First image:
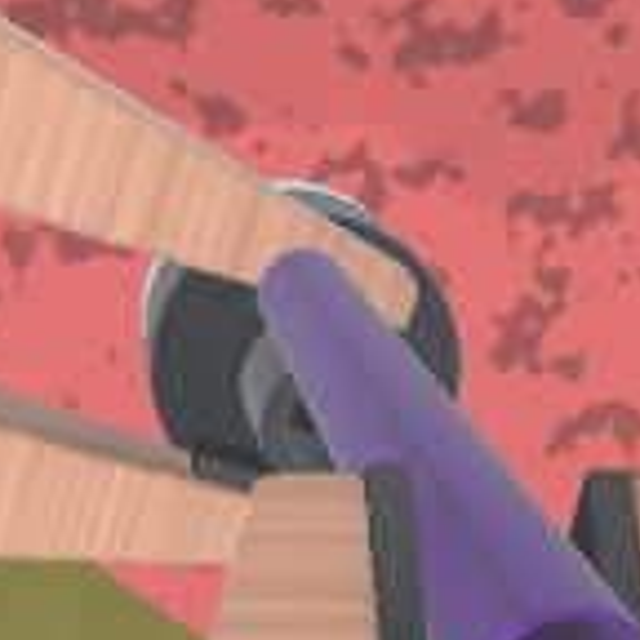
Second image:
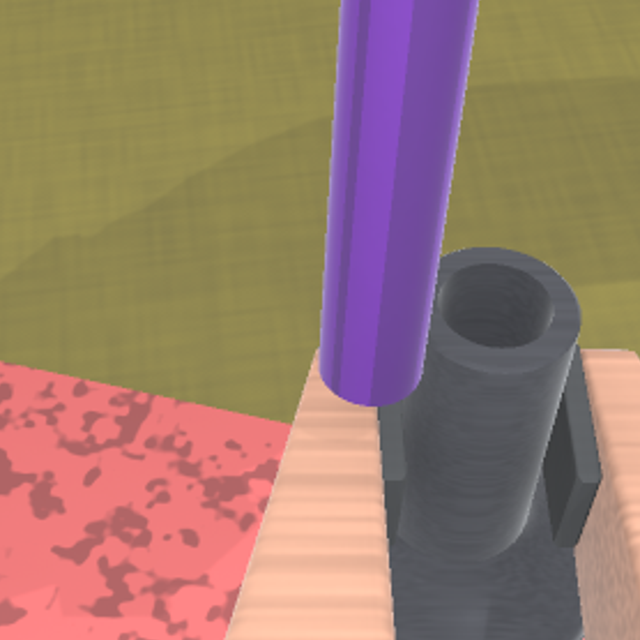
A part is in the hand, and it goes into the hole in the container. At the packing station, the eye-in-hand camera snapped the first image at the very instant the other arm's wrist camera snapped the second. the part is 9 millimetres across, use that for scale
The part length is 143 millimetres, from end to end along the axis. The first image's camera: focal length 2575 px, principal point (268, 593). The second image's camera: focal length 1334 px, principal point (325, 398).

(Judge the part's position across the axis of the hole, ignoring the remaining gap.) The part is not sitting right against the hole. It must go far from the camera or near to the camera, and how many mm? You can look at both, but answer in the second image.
Far from the camera, by 9.7 mm.
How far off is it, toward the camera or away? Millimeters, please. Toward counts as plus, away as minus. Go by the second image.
+9.7 mm
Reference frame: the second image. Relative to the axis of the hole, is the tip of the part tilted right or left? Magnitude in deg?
0°
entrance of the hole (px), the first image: (340, 432)
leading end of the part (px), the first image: (303, 295)
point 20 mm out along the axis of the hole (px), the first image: (361, 471)
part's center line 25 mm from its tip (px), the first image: (327, 330)
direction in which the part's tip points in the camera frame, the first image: [-0.07, -0.24, 0.97]
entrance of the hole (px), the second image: (495, 304)
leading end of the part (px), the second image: (370, 366)
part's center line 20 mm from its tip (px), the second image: (388, 191)
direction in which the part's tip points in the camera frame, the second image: [-0.04, 0.63, 0.77]
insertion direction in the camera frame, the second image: [-0.04, 0.63, 0.77]
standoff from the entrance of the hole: 0.1 mm
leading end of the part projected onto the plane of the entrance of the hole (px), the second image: (370, 367)
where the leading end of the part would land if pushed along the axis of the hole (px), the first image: (303, 295)
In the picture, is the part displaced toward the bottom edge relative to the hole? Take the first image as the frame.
No
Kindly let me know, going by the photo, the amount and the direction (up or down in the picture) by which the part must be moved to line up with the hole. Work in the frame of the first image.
Down, 13.6 mm
